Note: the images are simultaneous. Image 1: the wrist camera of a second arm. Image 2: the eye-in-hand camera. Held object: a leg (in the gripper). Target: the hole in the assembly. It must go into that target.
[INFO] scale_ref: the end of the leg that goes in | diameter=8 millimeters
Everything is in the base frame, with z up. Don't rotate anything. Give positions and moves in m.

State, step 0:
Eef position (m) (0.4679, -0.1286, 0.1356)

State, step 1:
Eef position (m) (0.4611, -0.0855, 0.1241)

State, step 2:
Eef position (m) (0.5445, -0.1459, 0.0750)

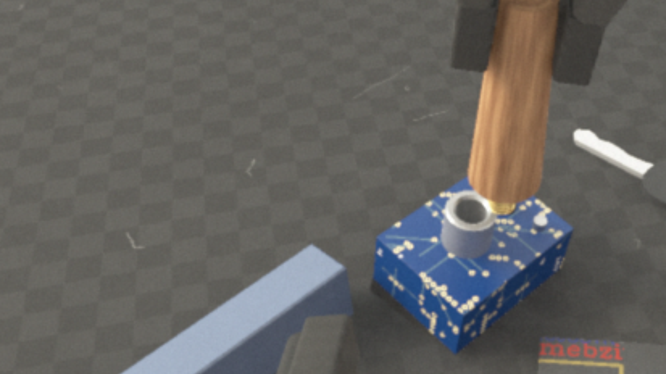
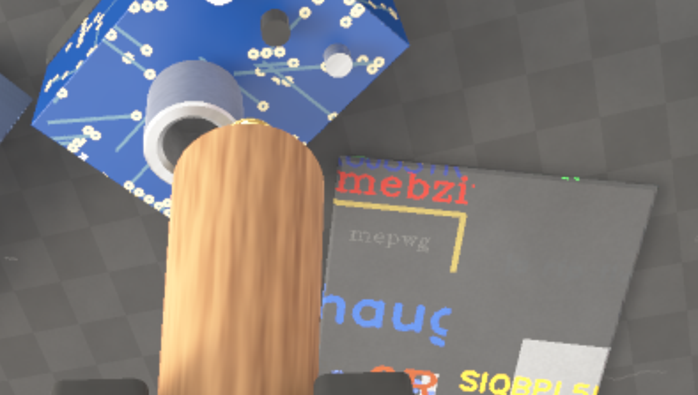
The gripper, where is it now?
(0.5445, -0.1459, 0.0750)

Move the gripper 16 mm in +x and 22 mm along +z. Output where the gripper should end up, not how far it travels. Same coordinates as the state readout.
(0.5605, -0.1459, 0.0970)

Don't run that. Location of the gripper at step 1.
(0.4611, -0.0855, 0.1241)
